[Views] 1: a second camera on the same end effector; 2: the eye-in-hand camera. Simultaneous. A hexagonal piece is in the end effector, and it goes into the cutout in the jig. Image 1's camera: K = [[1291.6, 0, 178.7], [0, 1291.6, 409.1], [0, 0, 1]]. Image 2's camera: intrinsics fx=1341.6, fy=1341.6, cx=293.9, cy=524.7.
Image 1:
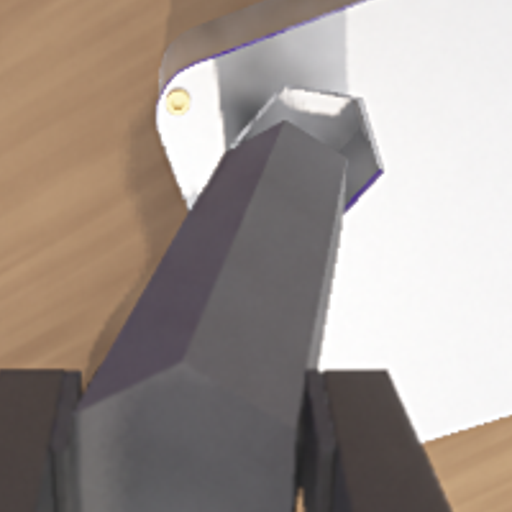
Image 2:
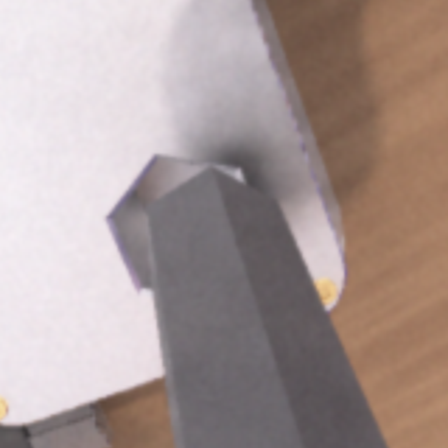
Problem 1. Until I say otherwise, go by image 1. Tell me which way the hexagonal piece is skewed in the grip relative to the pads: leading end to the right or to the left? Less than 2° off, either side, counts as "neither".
Right

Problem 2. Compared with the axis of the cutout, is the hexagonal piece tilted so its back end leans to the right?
No

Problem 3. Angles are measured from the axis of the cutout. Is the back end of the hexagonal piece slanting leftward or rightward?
It slants leftward.

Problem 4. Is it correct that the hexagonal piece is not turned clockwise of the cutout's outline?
No

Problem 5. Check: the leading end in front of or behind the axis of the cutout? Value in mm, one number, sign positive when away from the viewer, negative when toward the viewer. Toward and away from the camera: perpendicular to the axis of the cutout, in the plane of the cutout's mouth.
0.7

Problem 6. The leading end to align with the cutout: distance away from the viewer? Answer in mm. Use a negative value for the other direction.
-0.7

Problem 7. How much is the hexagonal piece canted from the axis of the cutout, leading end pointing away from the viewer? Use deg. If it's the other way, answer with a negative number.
5

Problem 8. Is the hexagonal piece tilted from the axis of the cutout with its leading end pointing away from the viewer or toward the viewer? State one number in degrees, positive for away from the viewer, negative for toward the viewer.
5
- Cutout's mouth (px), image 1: [308, 158]
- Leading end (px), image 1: [282, 190]
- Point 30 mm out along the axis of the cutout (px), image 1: [323, 210]
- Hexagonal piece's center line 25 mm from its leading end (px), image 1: [269, 230]
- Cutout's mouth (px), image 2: [187, 233]
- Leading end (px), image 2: [213, 240]
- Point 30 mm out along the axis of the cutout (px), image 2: [172, 283]
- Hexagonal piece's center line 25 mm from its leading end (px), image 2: [228, 292]
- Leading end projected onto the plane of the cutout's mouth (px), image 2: [218, 220]
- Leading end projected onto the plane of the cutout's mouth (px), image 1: [278, 169]

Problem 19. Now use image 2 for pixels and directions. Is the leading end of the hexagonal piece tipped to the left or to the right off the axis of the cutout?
Left

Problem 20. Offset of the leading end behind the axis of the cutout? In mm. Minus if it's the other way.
-3.7

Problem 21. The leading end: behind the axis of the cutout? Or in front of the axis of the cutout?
In front
